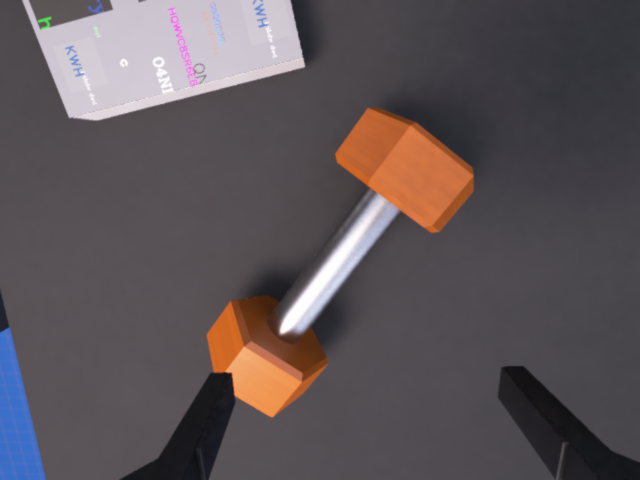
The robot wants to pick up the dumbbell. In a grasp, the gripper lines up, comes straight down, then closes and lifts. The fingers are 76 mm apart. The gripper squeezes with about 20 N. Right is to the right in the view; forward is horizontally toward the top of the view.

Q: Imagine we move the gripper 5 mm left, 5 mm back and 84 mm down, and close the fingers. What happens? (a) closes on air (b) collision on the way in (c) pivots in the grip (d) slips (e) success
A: a

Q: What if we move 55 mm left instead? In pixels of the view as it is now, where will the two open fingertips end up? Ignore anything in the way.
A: (44, 385) and (305, 380)

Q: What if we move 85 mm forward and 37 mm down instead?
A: (246, 91) and (477, 83)
